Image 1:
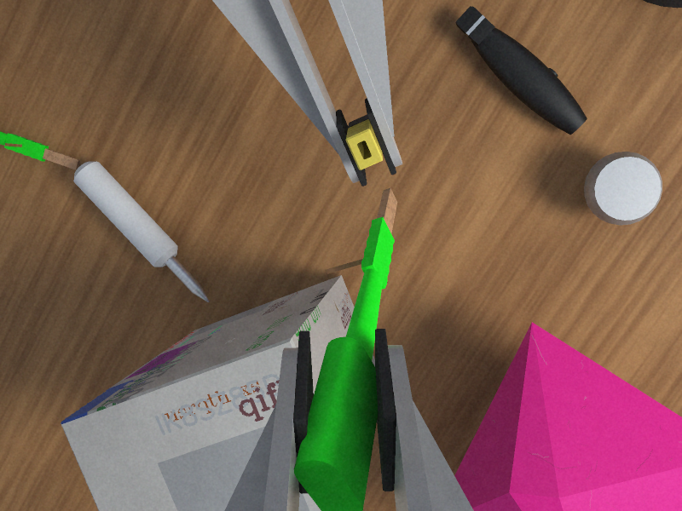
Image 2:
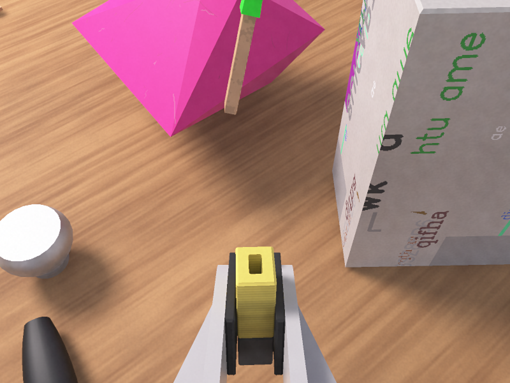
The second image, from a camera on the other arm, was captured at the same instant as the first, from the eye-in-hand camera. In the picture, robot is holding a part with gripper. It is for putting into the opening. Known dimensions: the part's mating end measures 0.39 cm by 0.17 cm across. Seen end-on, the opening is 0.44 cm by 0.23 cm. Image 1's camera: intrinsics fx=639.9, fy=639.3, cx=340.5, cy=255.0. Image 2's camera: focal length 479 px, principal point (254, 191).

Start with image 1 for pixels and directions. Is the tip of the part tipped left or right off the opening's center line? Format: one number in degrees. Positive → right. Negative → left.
7
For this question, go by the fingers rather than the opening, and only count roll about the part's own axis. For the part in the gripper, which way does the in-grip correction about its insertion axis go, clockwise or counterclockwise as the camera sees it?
clockwise
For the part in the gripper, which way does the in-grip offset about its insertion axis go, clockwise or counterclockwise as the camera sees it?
counterclockwise
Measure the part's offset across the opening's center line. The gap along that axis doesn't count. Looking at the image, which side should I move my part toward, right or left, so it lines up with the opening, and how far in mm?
Left, 5.8 mm
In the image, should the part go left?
Yes
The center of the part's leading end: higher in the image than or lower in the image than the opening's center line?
lower
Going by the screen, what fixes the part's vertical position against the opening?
Bring it higher
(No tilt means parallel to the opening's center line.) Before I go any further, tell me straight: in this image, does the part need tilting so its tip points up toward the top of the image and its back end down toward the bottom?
No
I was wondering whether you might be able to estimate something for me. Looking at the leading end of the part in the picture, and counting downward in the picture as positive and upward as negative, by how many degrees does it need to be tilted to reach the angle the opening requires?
+14°
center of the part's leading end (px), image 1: (390, 196)
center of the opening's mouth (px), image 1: (364, 150)
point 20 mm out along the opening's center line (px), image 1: (363, 169)
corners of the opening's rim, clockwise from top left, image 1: (356, 143), (365, 140), (372, 156), (363, 160)
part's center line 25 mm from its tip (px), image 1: (376, 265)
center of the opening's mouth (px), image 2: (255, 263)
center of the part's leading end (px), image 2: (230, 109)
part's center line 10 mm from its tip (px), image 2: (244, 39)
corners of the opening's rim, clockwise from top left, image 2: (248, 254), (261, 254), (262, 273), (248, 274)
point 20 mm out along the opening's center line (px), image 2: (256, 166)
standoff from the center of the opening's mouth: 25.6 mm
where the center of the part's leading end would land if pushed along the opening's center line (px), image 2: (233, 238)
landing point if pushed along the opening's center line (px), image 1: (387, 167)
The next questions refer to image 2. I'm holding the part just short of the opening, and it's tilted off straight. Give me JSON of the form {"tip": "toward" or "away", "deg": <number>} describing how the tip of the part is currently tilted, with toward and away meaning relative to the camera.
{"tip": "toward", "deg": 10}
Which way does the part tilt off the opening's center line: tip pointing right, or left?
left
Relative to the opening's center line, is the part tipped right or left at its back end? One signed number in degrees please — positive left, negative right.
-12
